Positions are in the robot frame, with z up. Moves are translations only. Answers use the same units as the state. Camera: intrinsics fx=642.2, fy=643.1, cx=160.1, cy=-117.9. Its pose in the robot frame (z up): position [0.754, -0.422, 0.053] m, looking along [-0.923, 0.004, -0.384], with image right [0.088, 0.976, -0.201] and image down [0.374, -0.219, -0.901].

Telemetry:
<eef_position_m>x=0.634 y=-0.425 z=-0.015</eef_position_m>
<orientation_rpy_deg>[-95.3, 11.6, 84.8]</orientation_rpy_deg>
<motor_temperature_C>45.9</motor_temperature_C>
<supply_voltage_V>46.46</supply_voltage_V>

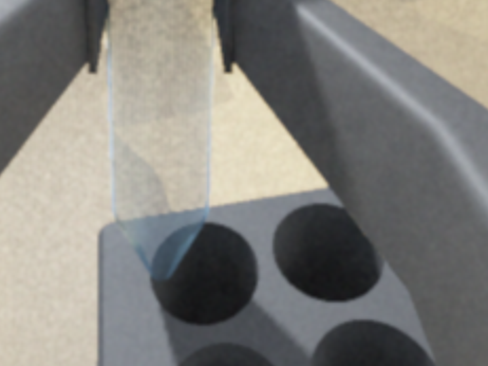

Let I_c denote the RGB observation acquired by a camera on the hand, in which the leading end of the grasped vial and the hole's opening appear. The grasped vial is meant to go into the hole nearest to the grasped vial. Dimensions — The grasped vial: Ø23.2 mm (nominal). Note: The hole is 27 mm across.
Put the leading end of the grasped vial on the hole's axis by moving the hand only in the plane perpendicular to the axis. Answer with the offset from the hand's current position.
x=0.001 y=0.011 z=-0.001
